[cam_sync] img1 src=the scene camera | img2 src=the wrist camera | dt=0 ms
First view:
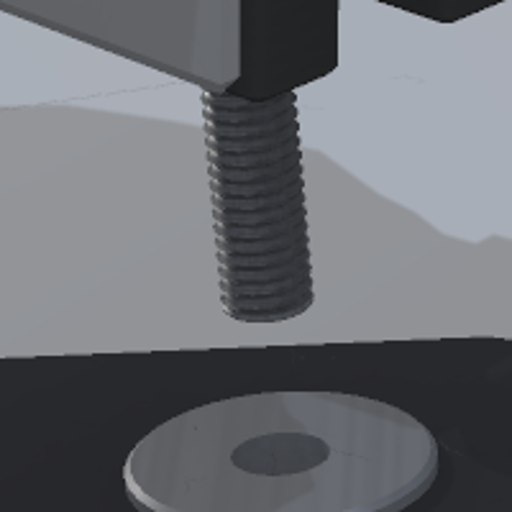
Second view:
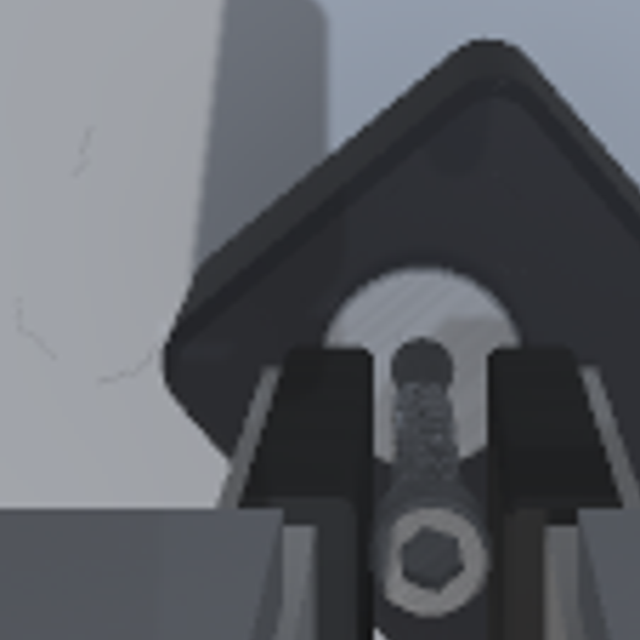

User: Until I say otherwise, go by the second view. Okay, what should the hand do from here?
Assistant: It's lined up and straight, so push it straight in.
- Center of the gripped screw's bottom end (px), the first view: (268, 304)
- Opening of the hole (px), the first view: (280, 453)
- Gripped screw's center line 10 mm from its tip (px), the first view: (254, 157)
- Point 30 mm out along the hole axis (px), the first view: (248, 6)
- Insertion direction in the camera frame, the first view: [0.06, 0.95, 0.31]
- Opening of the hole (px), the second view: (422, 369)
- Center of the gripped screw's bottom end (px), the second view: (421, 410)
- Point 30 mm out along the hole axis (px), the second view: (420, 499)
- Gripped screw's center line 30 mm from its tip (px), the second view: (430, 556)
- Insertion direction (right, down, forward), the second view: [0.00, -0.10, 0.99]
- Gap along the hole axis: 10.2 mm
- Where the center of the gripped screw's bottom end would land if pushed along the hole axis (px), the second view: (422, 371)
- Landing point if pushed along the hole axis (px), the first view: (278, 453)
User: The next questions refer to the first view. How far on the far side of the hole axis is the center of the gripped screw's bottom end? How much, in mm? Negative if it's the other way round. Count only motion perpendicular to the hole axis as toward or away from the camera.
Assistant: +0.1
